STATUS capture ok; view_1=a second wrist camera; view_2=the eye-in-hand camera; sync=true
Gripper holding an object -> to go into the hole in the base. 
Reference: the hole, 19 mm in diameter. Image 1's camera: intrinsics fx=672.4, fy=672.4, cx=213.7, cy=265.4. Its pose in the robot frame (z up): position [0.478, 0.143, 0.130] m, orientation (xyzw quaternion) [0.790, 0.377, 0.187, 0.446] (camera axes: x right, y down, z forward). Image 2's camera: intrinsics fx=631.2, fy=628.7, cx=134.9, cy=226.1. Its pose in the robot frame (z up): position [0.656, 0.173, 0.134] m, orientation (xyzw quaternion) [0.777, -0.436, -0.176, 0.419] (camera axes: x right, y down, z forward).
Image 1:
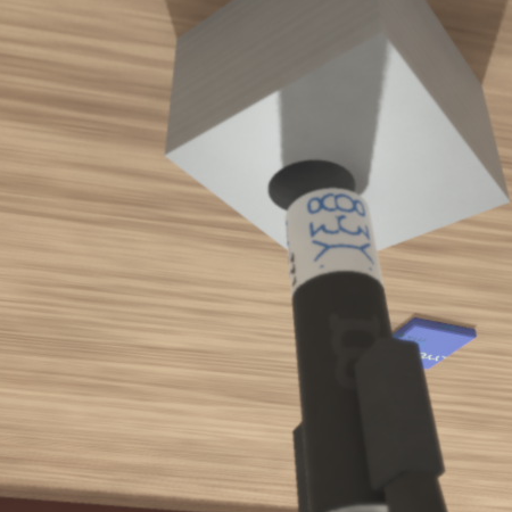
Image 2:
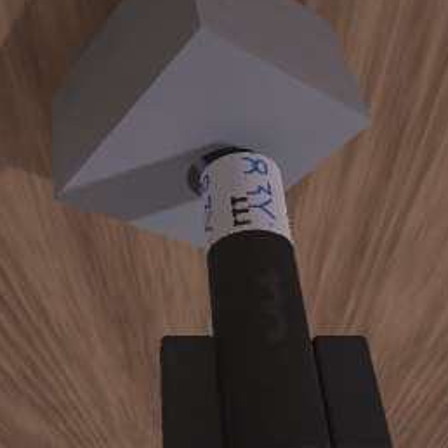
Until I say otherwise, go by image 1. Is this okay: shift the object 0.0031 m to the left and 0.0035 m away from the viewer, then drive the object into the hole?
Not yet. That move goes the wrong way. Swing the object's rear end 3.0° to the left and 4.4° away from the viewer, pivoting on its tip. Move the object 0.0031 m to the left and 0.0035 m toward the viewer. Then push it straight in.
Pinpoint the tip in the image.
(326, 216)
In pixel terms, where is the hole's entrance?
(311, 188)
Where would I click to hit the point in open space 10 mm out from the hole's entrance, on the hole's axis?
(312, 225)
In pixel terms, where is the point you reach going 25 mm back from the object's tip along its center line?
(339, 312)
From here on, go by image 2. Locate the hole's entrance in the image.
(225, 174)
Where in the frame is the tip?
(239, 178)
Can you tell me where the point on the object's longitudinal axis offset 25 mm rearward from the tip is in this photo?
(251, 268)
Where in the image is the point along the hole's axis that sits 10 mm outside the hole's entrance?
(233, 206)
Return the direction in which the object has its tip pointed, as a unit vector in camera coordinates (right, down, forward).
[0.00, -0.80, 0.60]
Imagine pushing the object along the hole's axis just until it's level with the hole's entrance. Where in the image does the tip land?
(235, 162)
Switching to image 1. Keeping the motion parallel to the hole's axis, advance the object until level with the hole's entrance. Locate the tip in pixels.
(325, 197)
